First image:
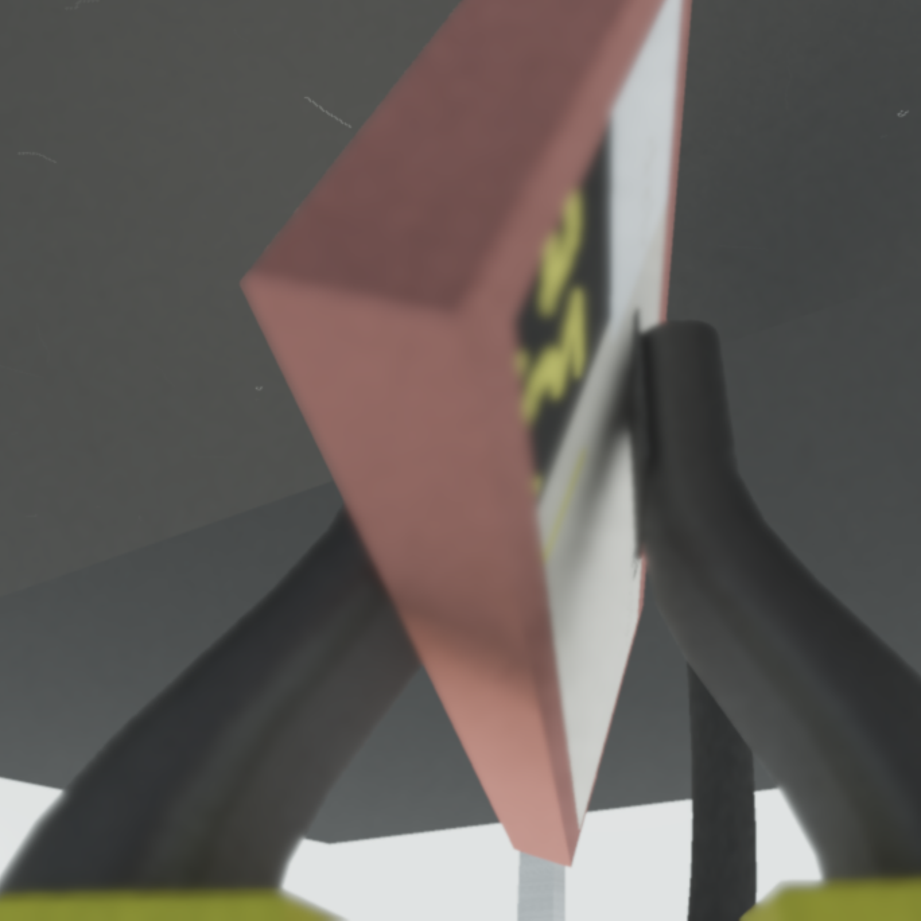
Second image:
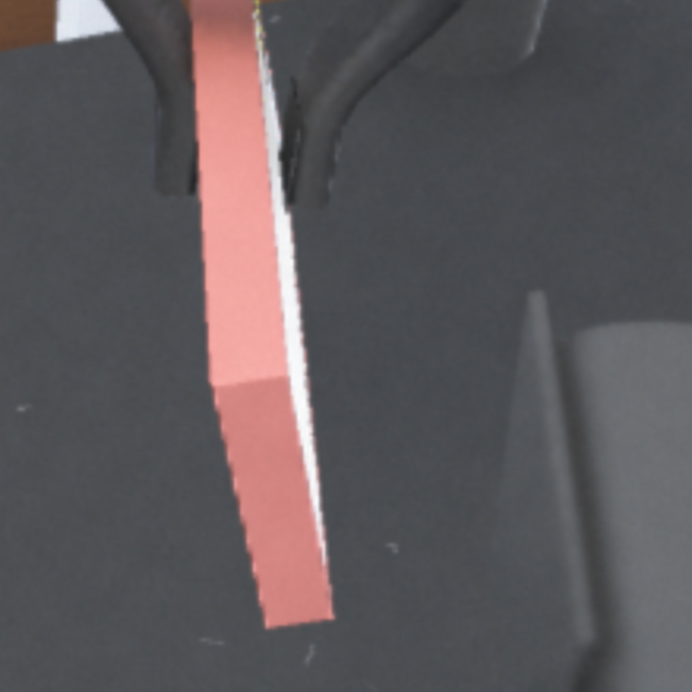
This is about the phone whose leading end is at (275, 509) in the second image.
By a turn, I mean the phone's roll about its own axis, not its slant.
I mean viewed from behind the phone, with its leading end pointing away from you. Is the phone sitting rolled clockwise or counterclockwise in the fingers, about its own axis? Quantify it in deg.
Clockwise, 17°
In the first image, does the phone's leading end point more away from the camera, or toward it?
Away
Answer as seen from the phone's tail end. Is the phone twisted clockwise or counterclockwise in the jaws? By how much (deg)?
Clockwise, 17°
